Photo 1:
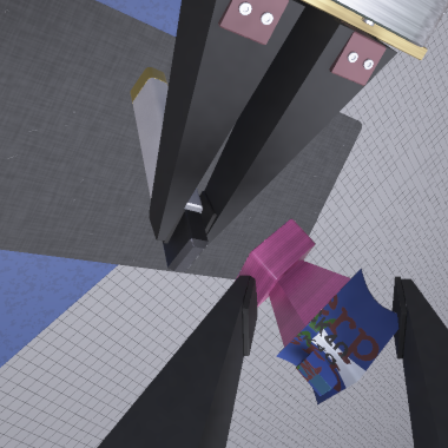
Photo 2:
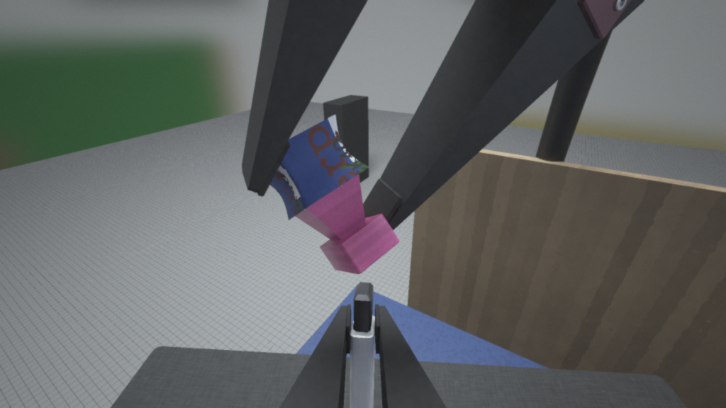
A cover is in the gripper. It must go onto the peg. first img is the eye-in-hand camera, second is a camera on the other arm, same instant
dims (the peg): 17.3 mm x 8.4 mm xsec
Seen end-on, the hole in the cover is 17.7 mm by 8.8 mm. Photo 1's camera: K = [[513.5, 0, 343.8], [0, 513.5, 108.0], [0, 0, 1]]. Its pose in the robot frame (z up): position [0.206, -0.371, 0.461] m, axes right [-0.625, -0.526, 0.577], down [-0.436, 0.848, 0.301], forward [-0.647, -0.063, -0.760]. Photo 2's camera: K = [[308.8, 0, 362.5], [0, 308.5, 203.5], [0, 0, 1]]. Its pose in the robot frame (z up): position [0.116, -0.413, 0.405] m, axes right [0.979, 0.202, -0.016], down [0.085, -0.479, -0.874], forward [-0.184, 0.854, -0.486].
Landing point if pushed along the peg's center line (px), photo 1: (237, 186)
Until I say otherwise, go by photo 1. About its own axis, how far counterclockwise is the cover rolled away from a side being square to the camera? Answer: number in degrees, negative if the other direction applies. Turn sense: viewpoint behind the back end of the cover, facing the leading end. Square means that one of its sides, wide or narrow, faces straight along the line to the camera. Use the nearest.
-24.8
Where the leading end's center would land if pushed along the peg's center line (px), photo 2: (364, 334)
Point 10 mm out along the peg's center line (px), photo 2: (364, 268)
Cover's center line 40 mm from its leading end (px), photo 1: (351, 351)
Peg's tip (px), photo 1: (189, 259)
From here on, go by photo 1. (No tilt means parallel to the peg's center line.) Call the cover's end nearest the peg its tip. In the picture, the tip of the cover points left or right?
left
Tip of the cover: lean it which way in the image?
Right
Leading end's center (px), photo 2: (365, 256)
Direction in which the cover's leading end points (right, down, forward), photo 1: [-0.70, -0.68, 0.22]
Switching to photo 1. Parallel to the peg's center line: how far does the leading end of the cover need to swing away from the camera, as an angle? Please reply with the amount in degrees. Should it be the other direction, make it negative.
+25.8
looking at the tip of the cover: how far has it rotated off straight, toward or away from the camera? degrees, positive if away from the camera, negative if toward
-25.8°
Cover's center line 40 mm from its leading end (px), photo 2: (300, 160)
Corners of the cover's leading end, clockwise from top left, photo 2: (334, 270), (369, 243), (401, 240), (359, 275)
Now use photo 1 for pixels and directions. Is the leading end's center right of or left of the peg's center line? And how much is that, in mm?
Right, 23.6 mm
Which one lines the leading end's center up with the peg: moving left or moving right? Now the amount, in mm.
Left, 23.6 mm
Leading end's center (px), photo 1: (261, 251)
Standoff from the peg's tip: 29.9 mm
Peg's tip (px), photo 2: (363, 288)
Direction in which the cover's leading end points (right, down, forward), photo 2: [0.55, 0.83, 0.08]
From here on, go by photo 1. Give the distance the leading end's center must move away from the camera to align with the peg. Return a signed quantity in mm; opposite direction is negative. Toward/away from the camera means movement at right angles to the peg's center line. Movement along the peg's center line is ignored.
+29.7
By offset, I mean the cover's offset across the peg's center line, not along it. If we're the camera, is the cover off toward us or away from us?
toward us
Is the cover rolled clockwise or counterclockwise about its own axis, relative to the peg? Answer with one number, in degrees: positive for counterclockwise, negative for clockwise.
+32.2
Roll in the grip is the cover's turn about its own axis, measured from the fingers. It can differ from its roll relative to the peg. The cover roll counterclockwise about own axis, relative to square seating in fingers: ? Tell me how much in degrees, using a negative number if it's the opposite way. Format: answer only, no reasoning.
-26.5
